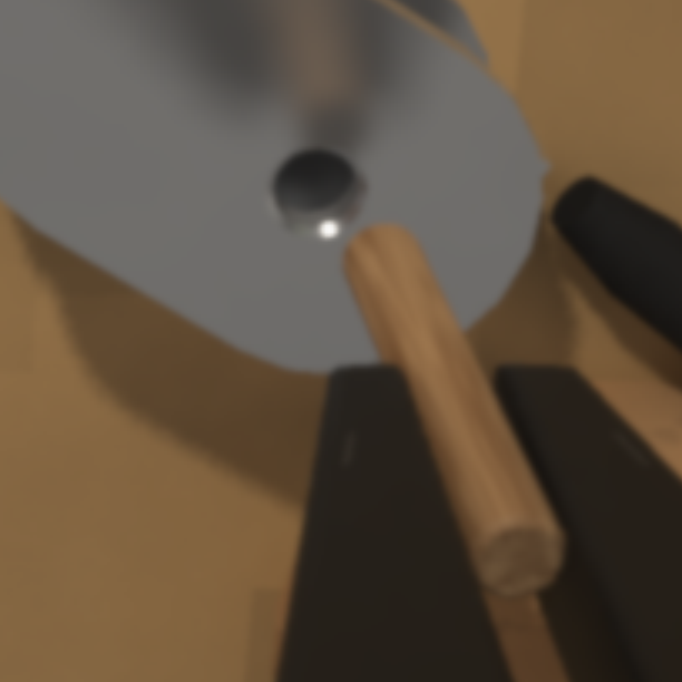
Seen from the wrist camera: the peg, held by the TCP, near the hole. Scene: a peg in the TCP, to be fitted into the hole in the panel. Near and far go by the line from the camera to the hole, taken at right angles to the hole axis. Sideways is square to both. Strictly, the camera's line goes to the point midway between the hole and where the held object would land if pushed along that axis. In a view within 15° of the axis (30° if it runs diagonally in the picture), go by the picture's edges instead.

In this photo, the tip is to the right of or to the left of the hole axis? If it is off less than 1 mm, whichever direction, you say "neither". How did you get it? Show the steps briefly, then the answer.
Tip at (380, 256), hole at (316, 191)
Gap along the axis ≈ 9.2 mm
Pushed straight in, it lands at (356, 191)
Its miss has a component of 37.9 px to the right
Scale that way ≈ 15.74 px/mm
Offset = 37.9 / 15.74 = 2.4 mm
Answer: right

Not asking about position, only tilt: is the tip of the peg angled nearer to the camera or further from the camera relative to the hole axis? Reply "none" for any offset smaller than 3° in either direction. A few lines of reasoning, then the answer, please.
If it were straight, the peg would be seen about 29° from end-on
It's seen about 30° from end-on
Its back end leans 30 - 29 = 1° further from the camera, so its tip points nearer to the camera
Answer: none

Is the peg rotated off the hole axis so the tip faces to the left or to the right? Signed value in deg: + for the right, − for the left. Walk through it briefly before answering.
Tip at (380, 256)
30 mm back along its center line: (507, 533)
If it were straight, that would be at (480, 530)
The difference has a component of 24.8 px to the right
At about 20.46 px/mm, that's 24.8 / 20.46 = 1.2 mm
Its back end leans asin(1.2 / 30) = 2° that way, so its tip points to the left
Answer: -2
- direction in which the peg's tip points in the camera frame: [-0.05, -0.43, 0.90]
